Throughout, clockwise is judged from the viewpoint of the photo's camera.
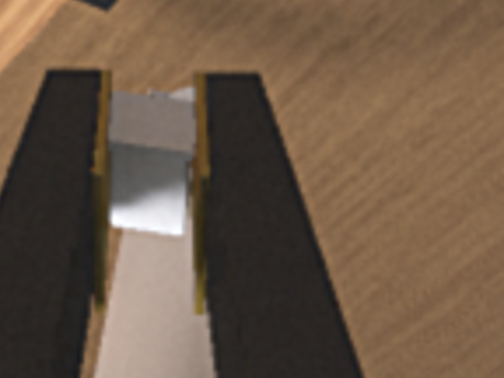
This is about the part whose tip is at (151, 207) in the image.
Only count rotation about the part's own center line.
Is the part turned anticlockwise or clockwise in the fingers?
Clockwise
